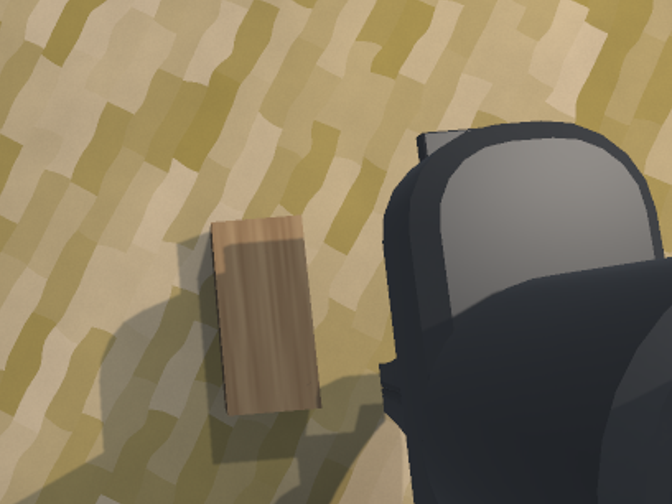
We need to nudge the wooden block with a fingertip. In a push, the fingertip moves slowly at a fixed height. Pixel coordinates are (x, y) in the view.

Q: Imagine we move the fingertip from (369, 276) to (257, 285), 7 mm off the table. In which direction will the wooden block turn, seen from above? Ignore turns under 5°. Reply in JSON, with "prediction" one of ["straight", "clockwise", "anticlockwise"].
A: {"prediction": "anticlockwise"}
